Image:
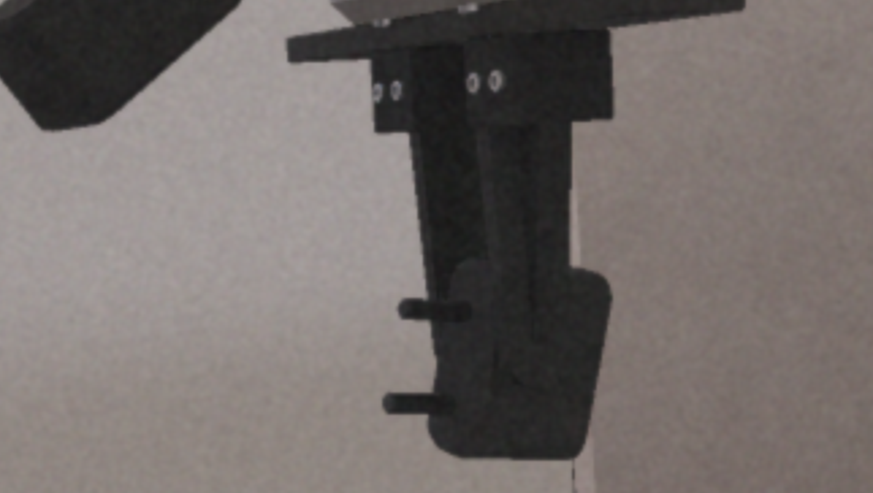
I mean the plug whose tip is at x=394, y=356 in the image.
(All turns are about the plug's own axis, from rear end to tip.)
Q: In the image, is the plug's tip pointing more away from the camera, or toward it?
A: toward
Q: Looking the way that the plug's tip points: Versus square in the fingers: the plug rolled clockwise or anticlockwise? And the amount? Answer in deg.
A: anticlockwise, 9.0°
